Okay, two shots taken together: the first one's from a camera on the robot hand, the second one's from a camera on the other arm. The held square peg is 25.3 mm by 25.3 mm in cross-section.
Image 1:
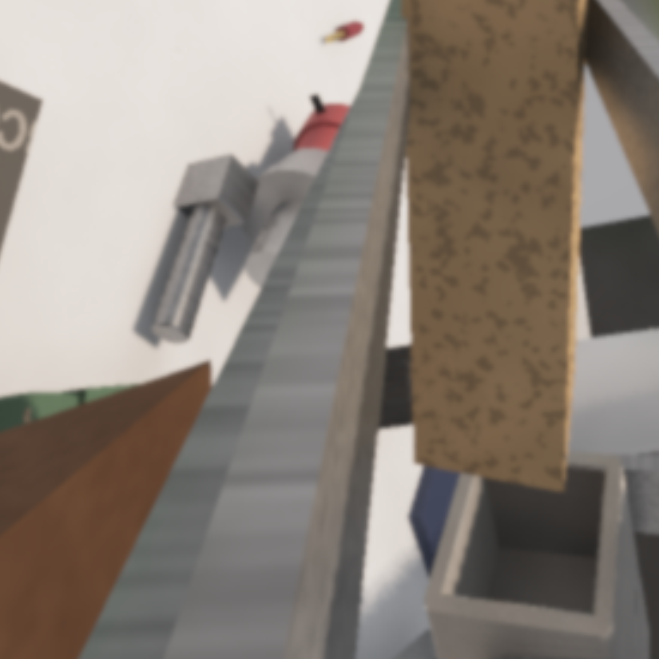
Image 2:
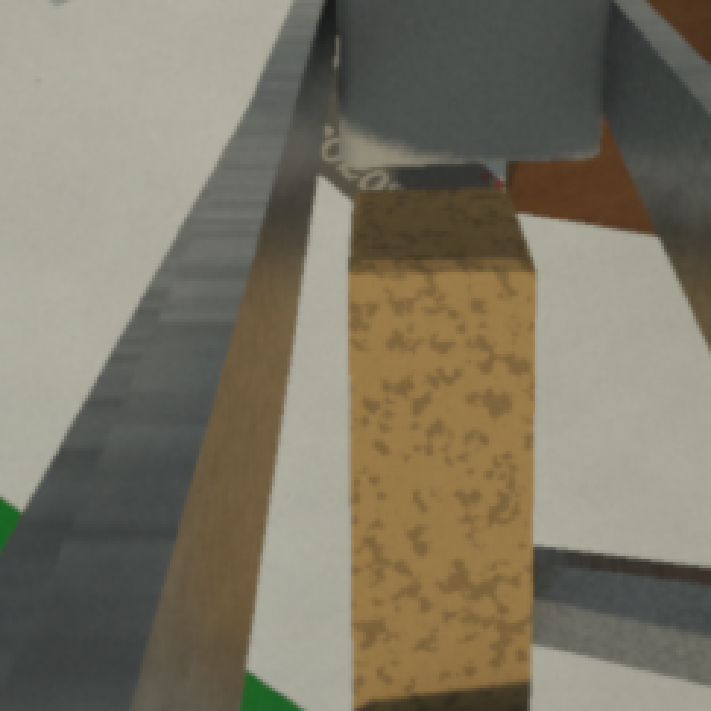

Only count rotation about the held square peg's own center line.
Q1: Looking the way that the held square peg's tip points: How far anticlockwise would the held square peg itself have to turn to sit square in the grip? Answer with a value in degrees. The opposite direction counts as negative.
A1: 13.8
